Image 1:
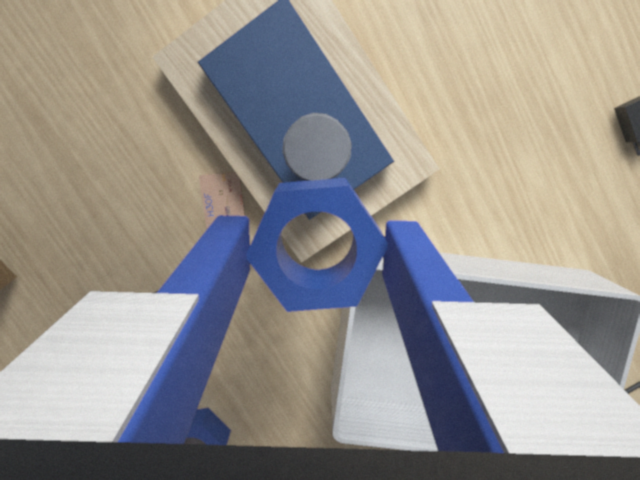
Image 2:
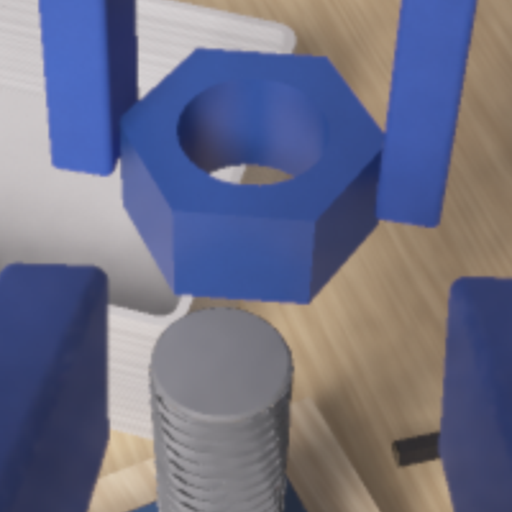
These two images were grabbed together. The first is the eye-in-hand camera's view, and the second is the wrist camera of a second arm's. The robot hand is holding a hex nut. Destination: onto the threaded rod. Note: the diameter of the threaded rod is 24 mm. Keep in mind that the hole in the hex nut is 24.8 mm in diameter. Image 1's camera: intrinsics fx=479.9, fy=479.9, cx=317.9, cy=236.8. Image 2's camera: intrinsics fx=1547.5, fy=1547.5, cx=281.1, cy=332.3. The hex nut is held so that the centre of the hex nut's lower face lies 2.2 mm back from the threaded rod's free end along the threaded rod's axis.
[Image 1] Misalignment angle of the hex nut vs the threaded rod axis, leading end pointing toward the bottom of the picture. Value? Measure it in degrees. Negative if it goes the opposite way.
-2
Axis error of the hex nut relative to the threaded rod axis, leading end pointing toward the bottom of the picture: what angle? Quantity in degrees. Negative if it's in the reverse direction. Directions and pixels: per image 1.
-2
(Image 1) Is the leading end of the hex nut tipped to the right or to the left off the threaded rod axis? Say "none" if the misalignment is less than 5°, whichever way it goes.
none
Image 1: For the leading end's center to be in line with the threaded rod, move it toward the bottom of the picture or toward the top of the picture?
Up
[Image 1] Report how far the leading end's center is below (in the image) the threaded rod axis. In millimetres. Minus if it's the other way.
29.6
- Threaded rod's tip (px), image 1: (317, 148)
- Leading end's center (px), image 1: (317, 235)
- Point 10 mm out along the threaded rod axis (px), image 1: (316, 149)
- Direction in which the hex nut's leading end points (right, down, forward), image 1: [0.00, -0.24, 0.97]
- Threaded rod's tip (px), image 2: (221, 360)
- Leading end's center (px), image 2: (250, 216)
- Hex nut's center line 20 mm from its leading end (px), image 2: (253, 131)
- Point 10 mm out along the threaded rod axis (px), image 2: (220, 323)
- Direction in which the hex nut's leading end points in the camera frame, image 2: [-0.04, 0.63, 0.78]
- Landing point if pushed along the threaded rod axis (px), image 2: (250, 224)
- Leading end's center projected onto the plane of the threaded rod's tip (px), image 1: (317, 234)
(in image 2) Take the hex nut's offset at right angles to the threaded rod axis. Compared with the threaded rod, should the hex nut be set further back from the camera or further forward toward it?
Further forward
